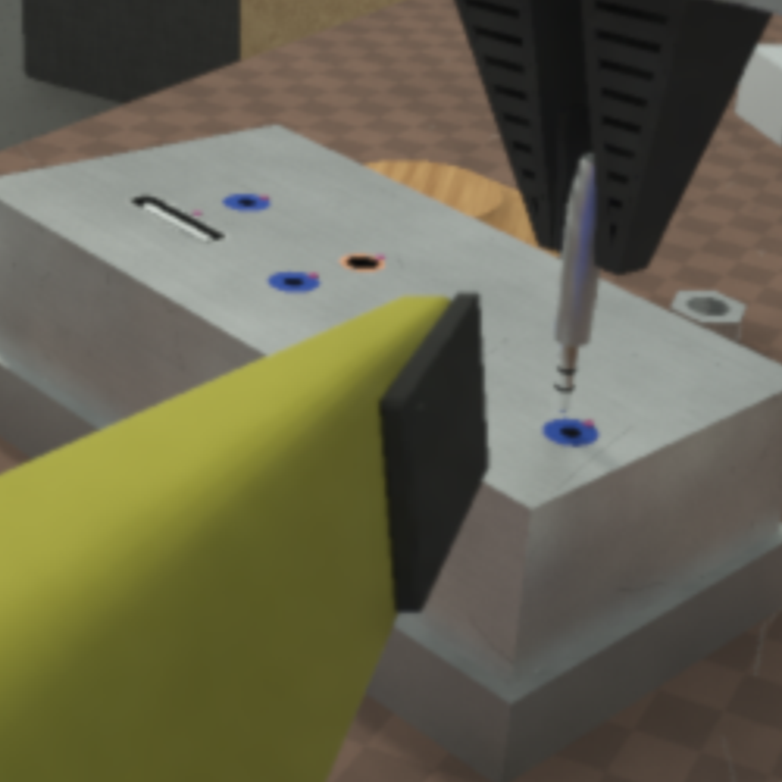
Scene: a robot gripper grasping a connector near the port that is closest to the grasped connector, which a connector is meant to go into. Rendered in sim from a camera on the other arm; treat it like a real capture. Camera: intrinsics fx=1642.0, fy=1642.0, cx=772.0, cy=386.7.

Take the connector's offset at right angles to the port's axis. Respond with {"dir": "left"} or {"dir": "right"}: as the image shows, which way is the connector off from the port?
{"dir": "left"}
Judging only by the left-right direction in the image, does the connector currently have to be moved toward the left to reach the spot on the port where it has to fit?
No
